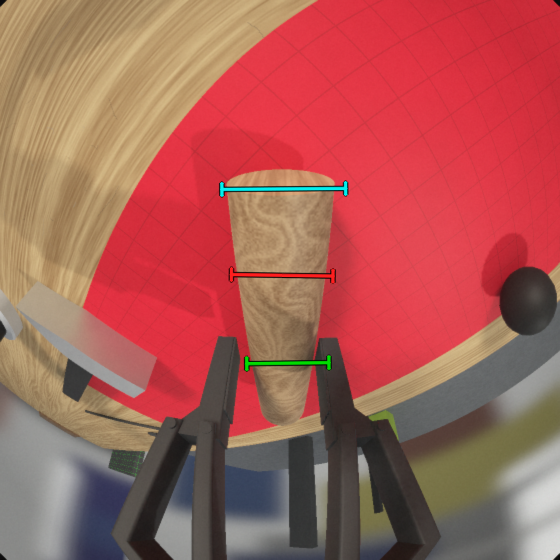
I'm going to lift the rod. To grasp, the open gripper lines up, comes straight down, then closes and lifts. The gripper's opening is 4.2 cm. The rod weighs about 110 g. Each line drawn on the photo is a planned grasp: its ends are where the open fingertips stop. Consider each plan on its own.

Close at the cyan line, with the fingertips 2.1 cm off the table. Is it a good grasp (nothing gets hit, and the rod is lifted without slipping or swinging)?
Yes

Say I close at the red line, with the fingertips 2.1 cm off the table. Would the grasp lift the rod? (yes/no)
yes
